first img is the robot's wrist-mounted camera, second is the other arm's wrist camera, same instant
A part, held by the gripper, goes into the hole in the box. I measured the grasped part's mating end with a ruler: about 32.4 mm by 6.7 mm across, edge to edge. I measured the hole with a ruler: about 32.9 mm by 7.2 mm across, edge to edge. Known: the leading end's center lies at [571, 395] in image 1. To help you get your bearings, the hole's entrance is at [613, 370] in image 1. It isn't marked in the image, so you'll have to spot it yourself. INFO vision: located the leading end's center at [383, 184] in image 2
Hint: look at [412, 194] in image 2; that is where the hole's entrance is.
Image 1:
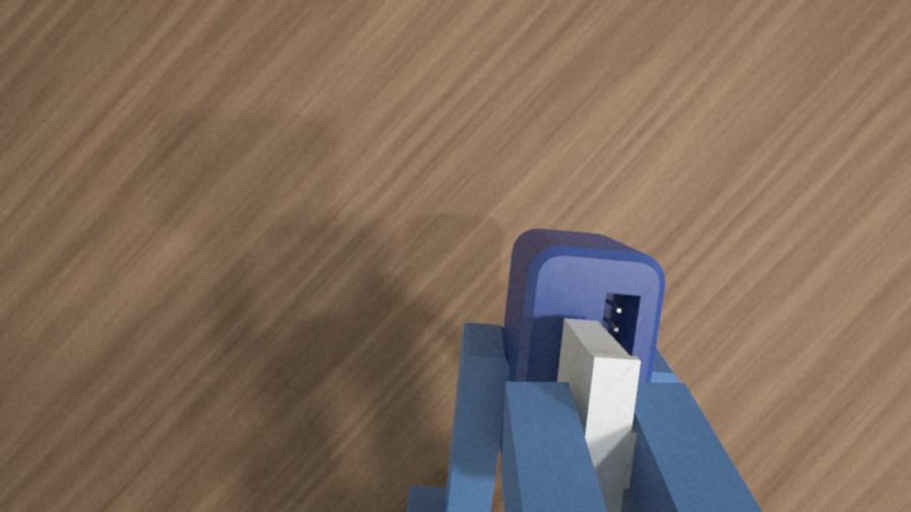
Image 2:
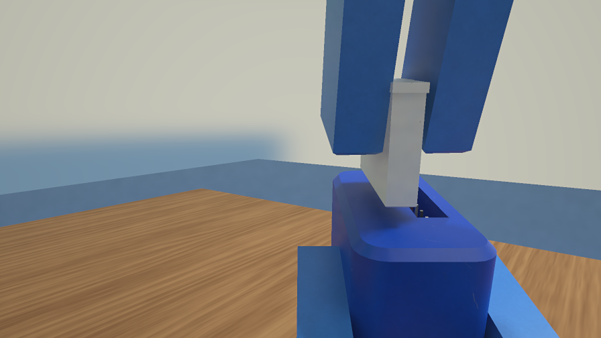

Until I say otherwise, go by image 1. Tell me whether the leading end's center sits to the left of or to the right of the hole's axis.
left
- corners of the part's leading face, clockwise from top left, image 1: [564, 318], [597, 320], [579, 470], [547, 467]
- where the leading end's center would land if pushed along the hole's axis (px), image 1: [567, 387]
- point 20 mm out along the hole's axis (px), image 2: [418, 120]
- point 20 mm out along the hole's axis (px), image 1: [643, 409]
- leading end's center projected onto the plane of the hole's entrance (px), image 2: [382, 200]
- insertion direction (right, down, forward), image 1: [0.00, -0.15, 0.99]
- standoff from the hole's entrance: 4.2 mm
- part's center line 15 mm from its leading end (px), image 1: [588, 428]

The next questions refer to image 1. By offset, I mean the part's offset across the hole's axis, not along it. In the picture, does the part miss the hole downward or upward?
It misses downward in the picture.

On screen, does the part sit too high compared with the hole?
No
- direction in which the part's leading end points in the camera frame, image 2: [0.00, 0.96, 0.27]

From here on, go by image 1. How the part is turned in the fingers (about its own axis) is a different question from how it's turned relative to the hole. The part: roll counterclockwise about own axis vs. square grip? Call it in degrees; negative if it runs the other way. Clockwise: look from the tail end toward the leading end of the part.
-4

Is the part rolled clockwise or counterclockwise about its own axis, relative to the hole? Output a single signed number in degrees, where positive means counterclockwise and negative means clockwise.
1
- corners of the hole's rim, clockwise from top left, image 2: [385, 176], [409, 176], [448, 217], [417, 217]

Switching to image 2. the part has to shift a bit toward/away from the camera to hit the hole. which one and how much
away, 7.0 mm

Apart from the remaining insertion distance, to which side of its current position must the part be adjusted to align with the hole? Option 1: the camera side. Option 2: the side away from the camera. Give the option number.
2
